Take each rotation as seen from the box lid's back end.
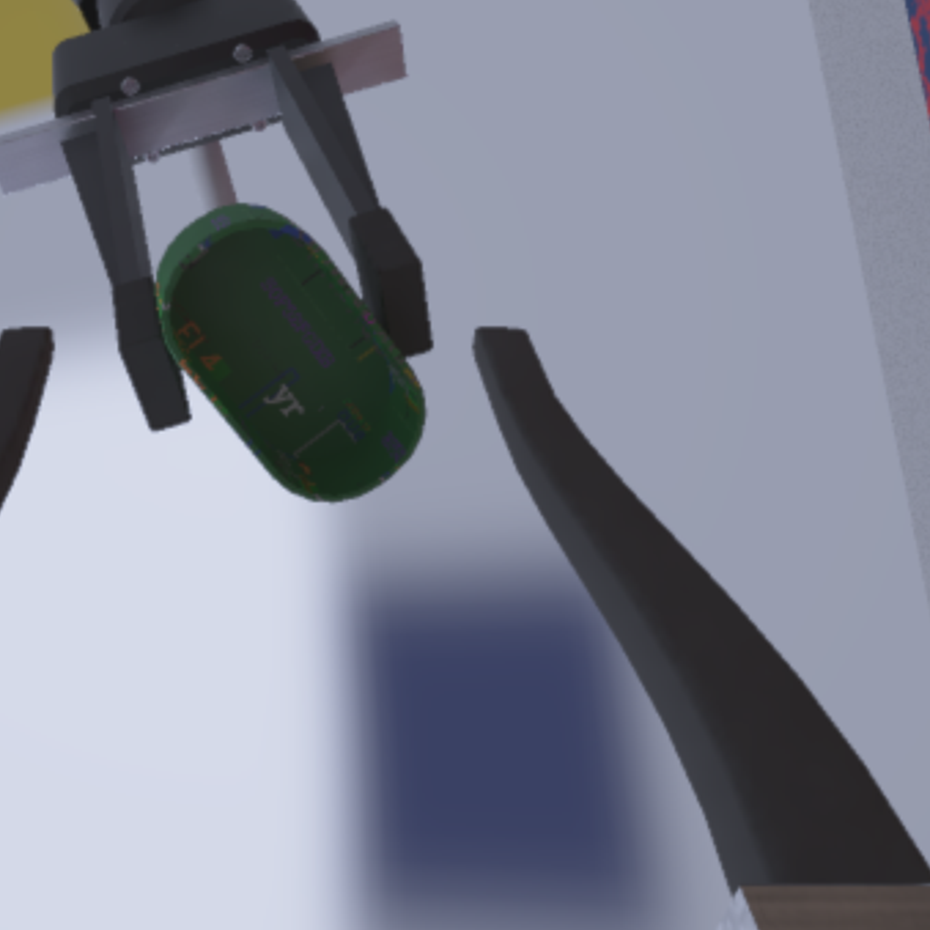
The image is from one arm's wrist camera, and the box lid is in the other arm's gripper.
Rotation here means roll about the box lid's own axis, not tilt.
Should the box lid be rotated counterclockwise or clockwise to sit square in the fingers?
counterclockwise
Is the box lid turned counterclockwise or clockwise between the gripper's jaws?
clockwise
